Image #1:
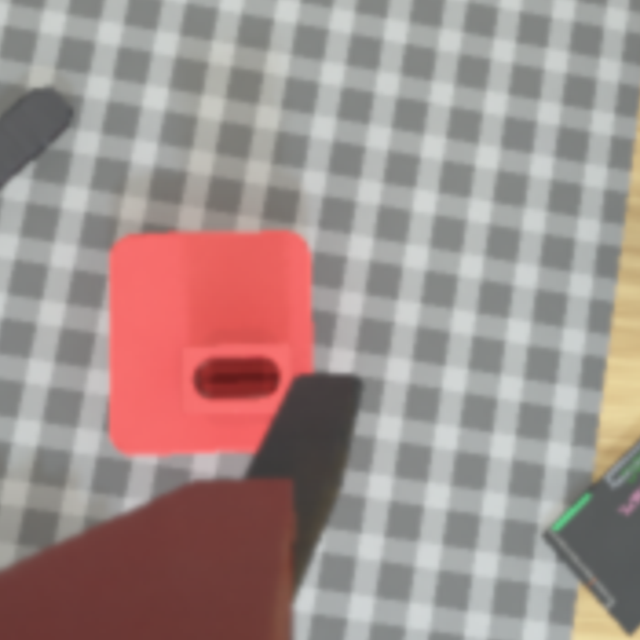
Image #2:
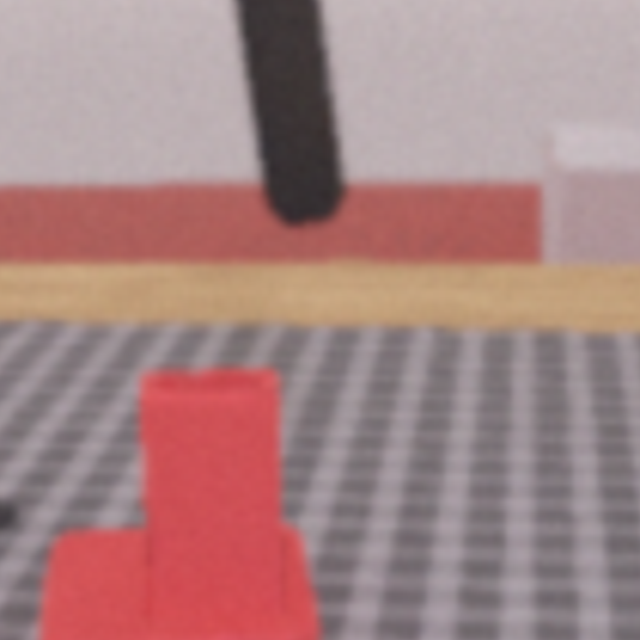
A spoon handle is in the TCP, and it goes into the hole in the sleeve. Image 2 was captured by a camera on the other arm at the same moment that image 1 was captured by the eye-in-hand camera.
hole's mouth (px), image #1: (237, 378)
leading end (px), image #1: (328, 380)
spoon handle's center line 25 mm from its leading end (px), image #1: (316, 415)
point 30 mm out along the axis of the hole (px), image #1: (233, 379)
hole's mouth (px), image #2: (208, 381)
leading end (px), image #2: (309, 222)
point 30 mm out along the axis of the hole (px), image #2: (202, 198)
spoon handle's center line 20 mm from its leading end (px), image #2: (292, 104)
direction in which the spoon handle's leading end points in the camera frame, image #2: [0.12, 0.83, 0.55]
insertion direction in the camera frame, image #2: [0.01, 0.93, 0.36]
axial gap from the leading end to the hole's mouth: 26 mm
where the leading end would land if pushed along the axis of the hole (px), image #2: (311, 379)
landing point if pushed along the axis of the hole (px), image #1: (321, 379)
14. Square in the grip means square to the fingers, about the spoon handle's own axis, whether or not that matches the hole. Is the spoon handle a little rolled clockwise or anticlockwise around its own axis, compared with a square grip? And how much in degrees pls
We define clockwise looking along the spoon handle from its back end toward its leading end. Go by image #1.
0 degrees
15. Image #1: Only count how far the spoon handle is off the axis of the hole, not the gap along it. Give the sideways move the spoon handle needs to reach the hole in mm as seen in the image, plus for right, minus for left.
-17 mm
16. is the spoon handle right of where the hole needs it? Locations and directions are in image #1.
yes
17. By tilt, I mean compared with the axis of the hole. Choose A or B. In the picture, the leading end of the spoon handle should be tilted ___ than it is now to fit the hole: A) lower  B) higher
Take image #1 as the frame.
A
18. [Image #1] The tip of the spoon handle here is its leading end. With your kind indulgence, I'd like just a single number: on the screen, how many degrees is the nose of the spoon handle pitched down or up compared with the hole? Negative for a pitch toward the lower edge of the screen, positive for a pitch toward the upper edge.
+12°
